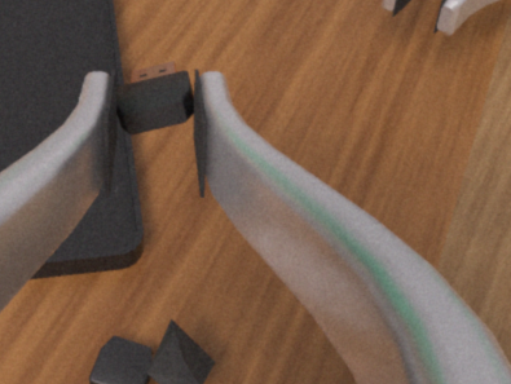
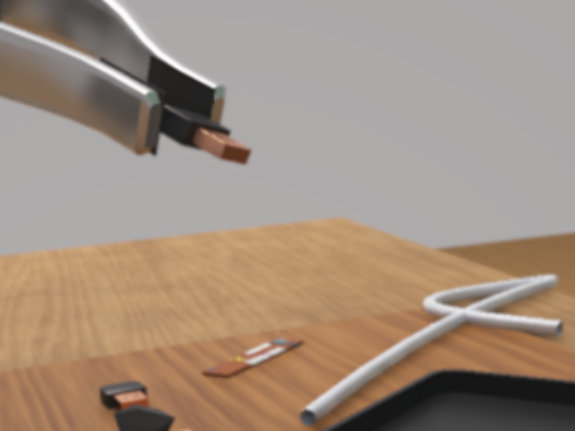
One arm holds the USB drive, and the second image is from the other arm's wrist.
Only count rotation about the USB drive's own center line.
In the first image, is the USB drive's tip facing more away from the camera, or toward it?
Away

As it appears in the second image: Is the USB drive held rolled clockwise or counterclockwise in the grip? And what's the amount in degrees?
14 degrees clockwise

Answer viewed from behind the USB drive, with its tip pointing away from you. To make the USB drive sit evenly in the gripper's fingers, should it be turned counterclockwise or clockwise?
Clockwise

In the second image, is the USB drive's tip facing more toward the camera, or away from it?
Toward
